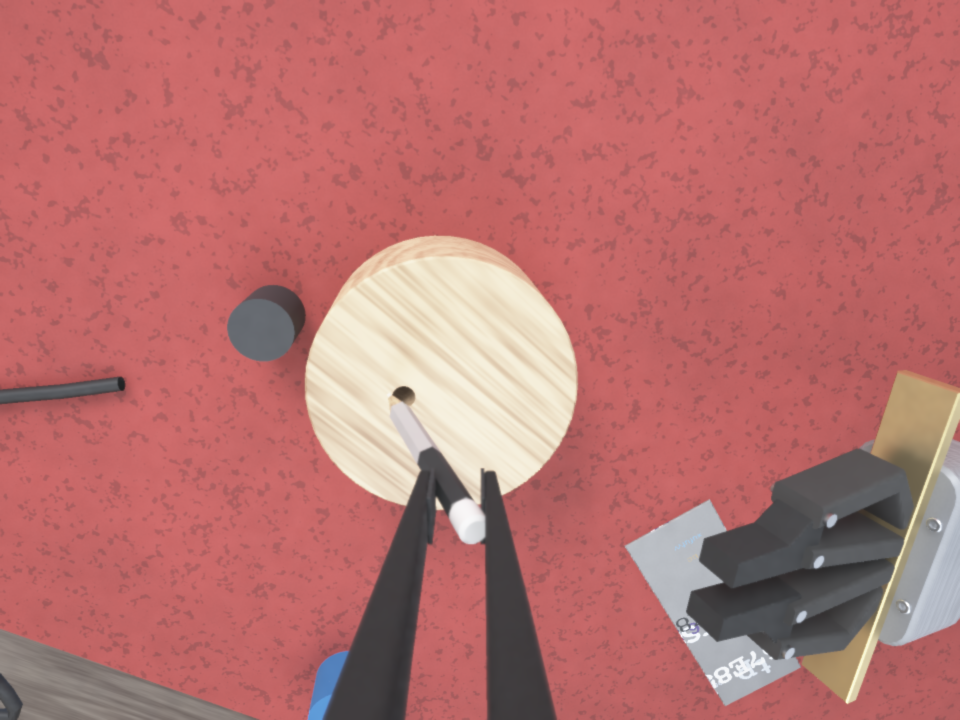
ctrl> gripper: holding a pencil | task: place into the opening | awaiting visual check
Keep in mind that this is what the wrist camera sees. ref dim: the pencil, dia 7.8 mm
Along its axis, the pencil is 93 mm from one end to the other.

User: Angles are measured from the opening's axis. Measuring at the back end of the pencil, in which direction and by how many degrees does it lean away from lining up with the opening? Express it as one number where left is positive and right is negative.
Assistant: -15°
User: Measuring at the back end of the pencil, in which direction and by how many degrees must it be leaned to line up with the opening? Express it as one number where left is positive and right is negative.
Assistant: +15°
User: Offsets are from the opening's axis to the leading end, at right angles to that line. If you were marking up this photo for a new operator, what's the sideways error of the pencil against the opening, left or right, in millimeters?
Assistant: Left, 5.7 mm
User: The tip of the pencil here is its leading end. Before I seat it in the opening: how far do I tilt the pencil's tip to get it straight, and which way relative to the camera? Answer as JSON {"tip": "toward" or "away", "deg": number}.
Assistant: {"tip": "toward", "deg": 3}
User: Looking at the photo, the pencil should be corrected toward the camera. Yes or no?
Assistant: No
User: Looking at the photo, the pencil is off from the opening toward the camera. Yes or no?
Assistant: Yes
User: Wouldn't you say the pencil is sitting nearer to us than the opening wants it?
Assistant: Yes
